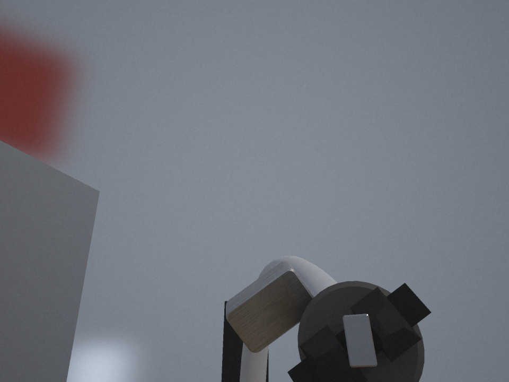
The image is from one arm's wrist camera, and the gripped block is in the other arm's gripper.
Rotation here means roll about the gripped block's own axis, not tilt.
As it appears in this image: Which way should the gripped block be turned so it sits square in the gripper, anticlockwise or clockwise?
anticlockwise
